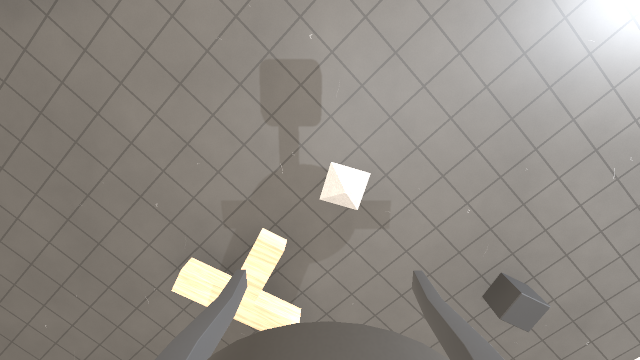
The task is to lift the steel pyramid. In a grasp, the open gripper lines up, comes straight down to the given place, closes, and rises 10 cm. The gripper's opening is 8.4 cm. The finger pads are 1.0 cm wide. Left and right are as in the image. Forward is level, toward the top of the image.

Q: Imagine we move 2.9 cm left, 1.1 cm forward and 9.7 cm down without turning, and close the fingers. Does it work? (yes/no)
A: no

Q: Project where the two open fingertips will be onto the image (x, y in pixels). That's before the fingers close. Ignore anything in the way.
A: [242, 194] and [344, 194]

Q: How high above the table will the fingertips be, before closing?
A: 0.9 cm

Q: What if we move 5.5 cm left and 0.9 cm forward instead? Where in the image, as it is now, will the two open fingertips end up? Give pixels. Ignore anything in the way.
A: [137, 261] and [302, 262]

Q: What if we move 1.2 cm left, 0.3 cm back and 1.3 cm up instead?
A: [213, 299] and [393, 301]

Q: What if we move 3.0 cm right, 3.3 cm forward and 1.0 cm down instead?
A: [306, 212] and [473, 212]

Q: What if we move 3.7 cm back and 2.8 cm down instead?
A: [262, 301] and [394, 302]
